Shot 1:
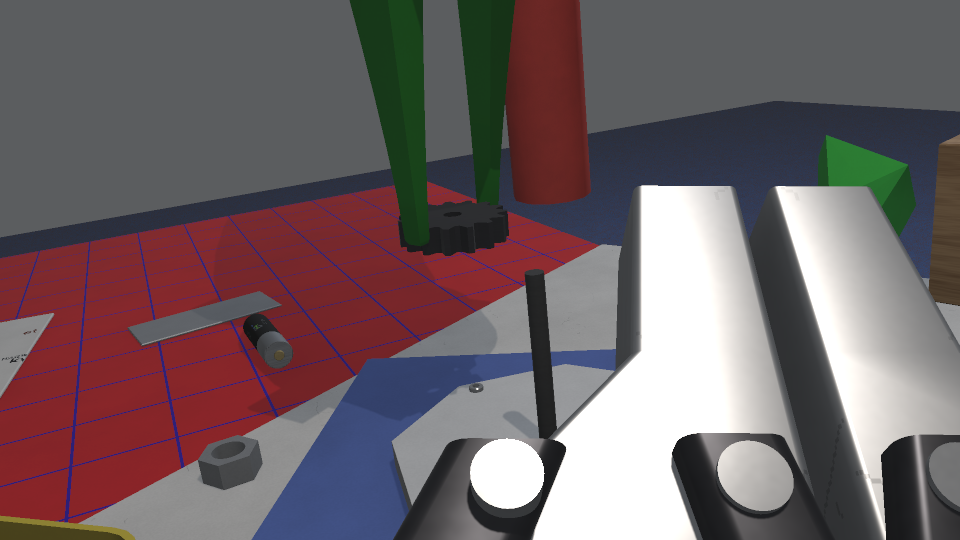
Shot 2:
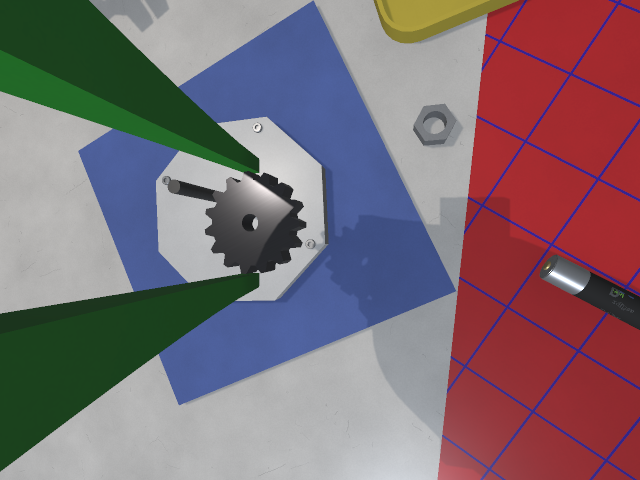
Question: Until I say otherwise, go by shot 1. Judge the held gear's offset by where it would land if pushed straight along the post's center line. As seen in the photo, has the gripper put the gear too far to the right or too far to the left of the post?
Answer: It has put it too far to the left.

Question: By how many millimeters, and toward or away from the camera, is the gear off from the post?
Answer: 37 mm away from the camera.

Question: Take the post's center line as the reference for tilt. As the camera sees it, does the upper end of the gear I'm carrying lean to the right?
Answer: Yes

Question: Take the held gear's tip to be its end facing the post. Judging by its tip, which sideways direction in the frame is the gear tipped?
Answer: Left

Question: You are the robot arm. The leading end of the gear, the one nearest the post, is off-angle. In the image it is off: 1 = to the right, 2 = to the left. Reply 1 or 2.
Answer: 2
